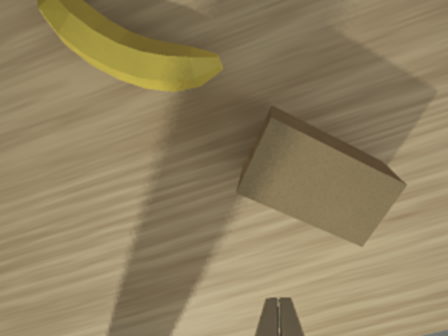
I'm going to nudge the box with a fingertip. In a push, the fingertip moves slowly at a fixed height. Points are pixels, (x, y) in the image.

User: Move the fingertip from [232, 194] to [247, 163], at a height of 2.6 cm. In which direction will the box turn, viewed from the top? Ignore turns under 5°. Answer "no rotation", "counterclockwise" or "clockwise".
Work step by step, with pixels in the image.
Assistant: In the image, it goes mostly up.
The center of mass is at [316, 175].
The push's line passes left of the center of mass.
Pushing up, left of the center of mass, turns it clockwise.
Answer: clockwise
